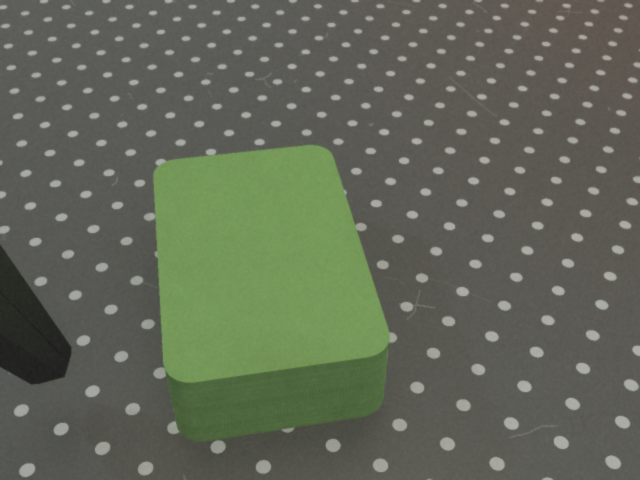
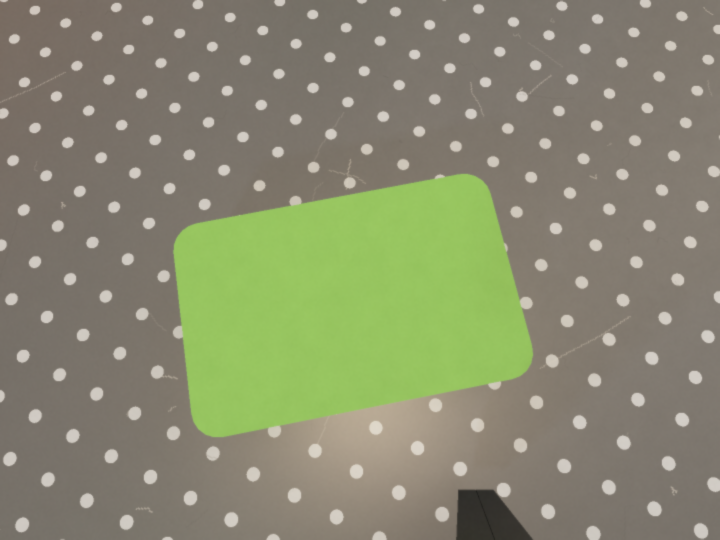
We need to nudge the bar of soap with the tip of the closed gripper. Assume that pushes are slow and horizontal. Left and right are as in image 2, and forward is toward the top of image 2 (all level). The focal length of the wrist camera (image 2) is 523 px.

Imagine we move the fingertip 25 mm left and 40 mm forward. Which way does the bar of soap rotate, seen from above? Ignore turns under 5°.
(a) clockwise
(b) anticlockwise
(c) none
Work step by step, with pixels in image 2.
The push goes from (474, 503) to (370, 340).
In image 2, it goes mostly up.
The center of mass is at (349, 306).
The push's line passes through the center of mass.
Pushing up, through the center of mass, slides it with almost no turn.
Answer: c
